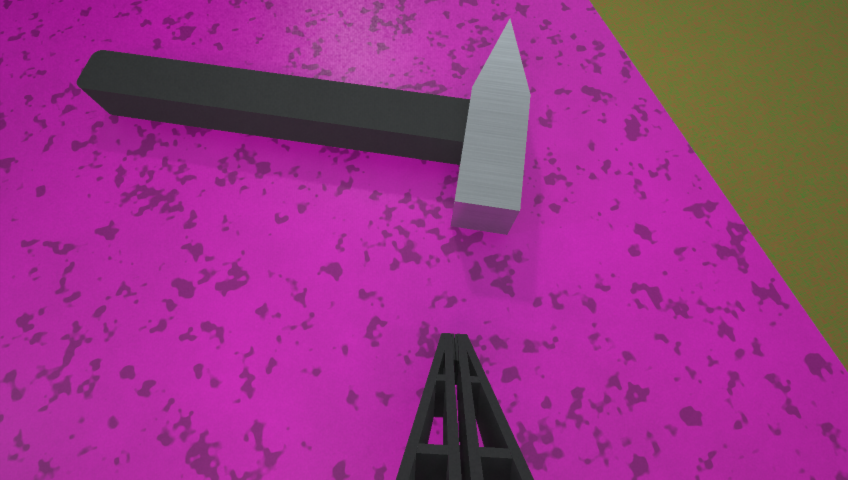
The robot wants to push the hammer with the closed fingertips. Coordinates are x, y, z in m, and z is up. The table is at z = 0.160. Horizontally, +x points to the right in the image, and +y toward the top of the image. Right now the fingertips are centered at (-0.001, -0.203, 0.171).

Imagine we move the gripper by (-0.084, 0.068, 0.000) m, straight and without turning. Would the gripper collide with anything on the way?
No.

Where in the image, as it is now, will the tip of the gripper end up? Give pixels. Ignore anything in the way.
(249, 177)
